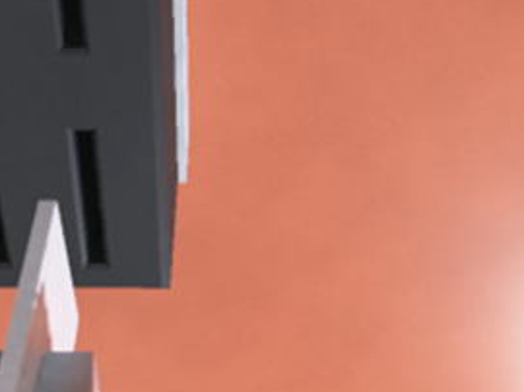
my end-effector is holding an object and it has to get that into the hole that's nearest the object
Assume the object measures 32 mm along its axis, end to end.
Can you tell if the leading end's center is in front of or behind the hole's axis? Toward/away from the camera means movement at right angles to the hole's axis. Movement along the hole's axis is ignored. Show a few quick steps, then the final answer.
Leading end at (60, 263), hole at (89, 203)
Gap along the axis ≈ 15.5 mm
Pushed straight in, it lands at (78, 195)
Its miss has a component of 5.4 px toward the viewer
Scale that way ≈ 5.37 px/mm
Offset = 5.4 / 5.37 = 1.0 mm
=> In front

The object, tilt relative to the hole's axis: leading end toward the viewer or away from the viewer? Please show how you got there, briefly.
If it were straight, the object would be seen about 42° from end-on
It's seen about 51° from end-on
Its back end leans 51 - 42 = 9° away from the viewer, so its leading end points toward the viewer
=> Toward

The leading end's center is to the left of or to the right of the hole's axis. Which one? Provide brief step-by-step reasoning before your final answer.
Leading end at (60, 263), hole at (89, 203)
Gap along the axis ≈ 15.5 mm
Pushed straight in, it lands at (78, 195)
Its miss has a component of 12.8 px to the left
Scale that way ≈ 6.77 px/mm
Offset = 12.8 / 6.77 = 1.9 mm
=> Left

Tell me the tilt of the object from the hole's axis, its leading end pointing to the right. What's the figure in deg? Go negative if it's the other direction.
-3

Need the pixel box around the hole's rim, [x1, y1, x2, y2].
[71, 132, 105, 266]

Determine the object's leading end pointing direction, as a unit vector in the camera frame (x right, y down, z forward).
[0.00, -0.68, 0.74]

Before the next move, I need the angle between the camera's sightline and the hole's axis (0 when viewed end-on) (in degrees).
37°

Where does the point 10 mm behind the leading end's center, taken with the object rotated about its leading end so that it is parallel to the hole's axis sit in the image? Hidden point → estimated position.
(46, 317)

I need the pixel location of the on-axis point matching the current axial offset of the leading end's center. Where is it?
(73, 271)

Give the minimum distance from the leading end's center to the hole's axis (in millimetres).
2.1 mm
